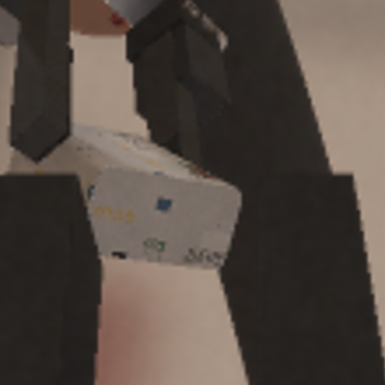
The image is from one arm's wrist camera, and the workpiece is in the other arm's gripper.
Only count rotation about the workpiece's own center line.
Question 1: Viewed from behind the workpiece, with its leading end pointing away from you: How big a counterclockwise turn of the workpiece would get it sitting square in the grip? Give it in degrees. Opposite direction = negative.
24
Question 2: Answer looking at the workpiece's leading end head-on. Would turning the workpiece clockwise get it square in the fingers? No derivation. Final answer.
yes
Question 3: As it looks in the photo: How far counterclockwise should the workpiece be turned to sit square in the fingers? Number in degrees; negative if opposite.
-24
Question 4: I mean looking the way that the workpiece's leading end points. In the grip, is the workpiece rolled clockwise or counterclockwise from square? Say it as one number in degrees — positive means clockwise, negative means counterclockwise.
24
